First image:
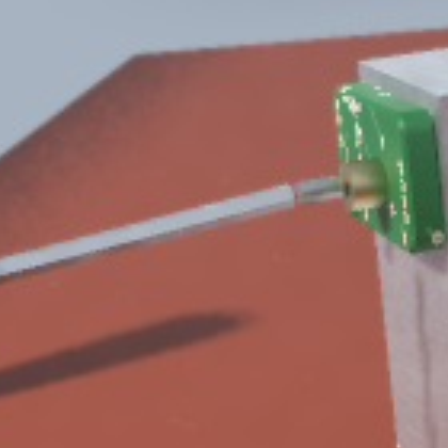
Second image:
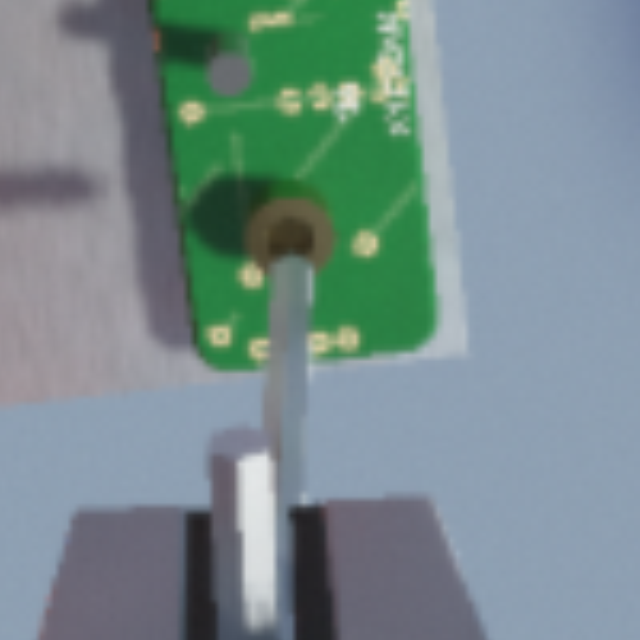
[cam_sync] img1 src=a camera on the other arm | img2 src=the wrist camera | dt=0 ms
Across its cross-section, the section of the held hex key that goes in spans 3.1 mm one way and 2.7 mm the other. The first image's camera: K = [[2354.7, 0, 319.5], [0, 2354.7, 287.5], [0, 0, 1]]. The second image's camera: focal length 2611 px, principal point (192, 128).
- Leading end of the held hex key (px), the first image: (291, 195)
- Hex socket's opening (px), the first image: (346, 186)
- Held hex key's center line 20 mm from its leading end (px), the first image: (148, 232)
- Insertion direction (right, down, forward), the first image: [0.96, -0.17, 0.24]
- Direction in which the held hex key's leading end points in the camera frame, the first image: [0.91, -0.25, 0.34]
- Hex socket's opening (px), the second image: (290, 239)
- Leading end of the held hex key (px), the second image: (293, 272)
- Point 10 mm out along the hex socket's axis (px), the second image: (293, 282)
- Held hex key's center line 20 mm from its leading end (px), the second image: (285, 410)
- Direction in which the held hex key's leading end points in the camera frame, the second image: [0.06, -0.38, 0.92]
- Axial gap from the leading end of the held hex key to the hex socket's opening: 7.5 mm
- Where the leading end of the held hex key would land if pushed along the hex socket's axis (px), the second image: (290, 241)
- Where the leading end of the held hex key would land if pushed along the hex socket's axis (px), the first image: (346, 186)
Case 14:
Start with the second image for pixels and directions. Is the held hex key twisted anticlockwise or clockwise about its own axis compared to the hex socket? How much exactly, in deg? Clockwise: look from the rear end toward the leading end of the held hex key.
Can't tell exactly from this view: probably between 15° clockwise and 22° anticlockwise. A closer look or another angle would help.
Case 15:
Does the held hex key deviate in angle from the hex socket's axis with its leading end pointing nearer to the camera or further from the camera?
Nearer
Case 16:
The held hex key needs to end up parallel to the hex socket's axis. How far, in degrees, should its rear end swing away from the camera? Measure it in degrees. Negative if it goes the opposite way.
-8
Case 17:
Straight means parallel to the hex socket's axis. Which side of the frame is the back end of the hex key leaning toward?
Left
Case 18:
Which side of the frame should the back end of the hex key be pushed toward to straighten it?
Right
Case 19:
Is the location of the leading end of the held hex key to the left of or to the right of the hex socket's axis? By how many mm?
0.0 mm
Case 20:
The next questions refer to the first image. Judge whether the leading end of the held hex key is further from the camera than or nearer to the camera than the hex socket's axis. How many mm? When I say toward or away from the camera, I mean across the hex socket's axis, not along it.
0.1 mm nearer
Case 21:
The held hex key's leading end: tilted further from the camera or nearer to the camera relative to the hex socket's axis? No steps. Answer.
Further
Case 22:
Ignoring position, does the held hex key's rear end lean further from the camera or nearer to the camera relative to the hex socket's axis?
Nearer
